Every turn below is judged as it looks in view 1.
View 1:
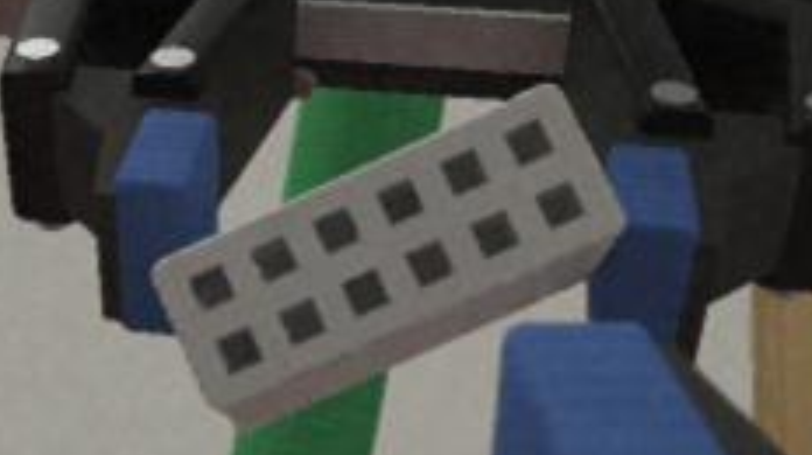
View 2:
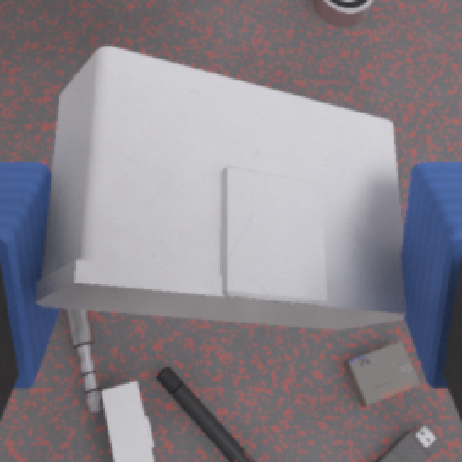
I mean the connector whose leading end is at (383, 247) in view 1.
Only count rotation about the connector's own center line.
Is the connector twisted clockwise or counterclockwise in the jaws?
counterclockwise
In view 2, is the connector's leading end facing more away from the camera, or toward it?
away
